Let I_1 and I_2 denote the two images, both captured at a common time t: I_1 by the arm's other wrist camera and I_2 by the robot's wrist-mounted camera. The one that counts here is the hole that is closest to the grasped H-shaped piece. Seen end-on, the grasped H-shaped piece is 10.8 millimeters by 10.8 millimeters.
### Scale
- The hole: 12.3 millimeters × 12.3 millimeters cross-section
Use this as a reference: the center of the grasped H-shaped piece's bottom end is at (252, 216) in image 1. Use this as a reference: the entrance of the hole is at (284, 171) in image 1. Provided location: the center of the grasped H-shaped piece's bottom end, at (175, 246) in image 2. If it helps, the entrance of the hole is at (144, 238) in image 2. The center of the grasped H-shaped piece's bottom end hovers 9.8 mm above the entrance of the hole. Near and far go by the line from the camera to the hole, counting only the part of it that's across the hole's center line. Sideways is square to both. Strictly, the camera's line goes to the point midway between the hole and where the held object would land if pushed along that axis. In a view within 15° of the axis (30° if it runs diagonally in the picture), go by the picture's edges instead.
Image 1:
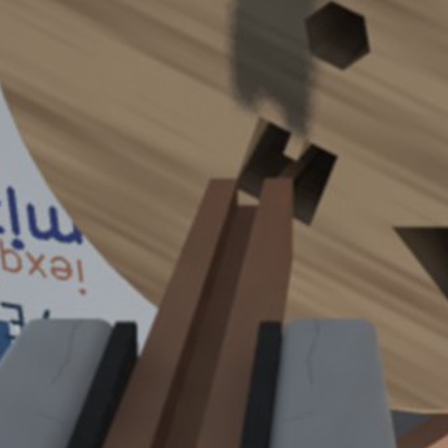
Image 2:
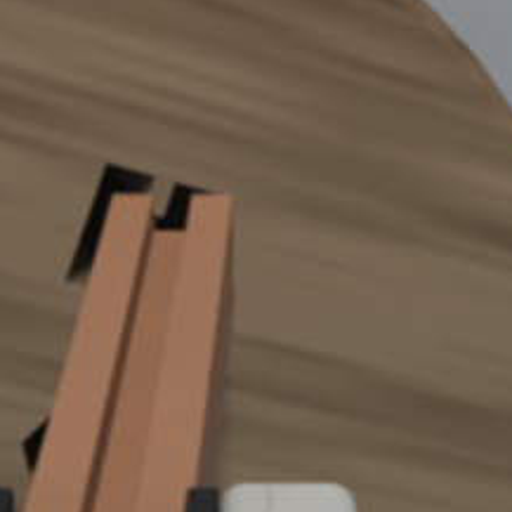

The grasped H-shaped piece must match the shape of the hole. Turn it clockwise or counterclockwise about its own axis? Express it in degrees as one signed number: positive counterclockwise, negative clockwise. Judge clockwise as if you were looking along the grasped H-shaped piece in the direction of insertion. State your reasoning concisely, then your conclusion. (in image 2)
Across its tip, its midline runs from (122, 246) to (227, 246)
Matched to the hole, that would run from (125, 228) to (224, 263)
So it's rolled about 22° counterclockwise
Final answer: -22

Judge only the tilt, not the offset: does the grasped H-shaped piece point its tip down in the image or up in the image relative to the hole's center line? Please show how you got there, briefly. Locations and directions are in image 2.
Tip at (175, 246)
30 mm back along its center line: (141, 423)
If it were straight, that would be at (265, 358)
The difference has a component of 59.3 px down in the image
At about 12.49 px/mm, that's 59.3 / 12.49 = 4.7 mm
Its back end leans asin(4.7 / 30) = 9° that way, so its tip points up in the image
Final answer: Up

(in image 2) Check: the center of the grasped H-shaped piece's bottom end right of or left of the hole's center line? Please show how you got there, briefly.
Tip at (175, 246), hole at (144, 238)
Gap along the axis ≈ 9.8 mm
Pushed straight in, it lands at (152, 217)
Its miss has a component of 7.9 px right
Scale that way ≈ 10.12 px/mm
Offset = 7.9 / 10.12 = 0.8 mm
Final answer: Right

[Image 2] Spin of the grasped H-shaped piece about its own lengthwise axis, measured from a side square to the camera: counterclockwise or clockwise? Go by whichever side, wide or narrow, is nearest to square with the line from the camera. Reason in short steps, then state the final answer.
Across its tip, its midline runs from (122, 246) to (227, 246)
Square to the camera, that would run from (123, 236) to (226, 255)
So it's rolled about 11° counterclockwise
Final answer: Counterclockwise

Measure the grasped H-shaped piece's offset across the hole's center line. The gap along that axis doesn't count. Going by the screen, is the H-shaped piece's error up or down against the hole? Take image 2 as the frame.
The error is up on the screen.

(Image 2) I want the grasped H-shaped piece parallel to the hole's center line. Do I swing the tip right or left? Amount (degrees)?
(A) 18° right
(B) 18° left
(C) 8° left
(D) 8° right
B

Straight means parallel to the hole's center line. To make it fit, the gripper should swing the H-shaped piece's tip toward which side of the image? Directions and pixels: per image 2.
Left
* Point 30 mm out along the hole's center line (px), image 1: (190, 280)
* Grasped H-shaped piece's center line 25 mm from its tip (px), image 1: (232, 290)
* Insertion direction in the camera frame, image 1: [0.31, -0.29, 0.90]
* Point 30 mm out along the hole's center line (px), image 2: (222, 342)
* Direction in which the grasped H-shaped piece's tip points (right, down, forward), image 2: [0.00, -0.32, 0.95]
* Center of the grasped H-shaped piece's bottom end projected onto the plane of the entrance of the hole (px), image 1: (279, 184)

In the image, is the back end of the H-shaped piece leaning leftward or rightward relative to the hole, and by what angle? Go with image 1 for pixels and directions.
Rightward, 9°
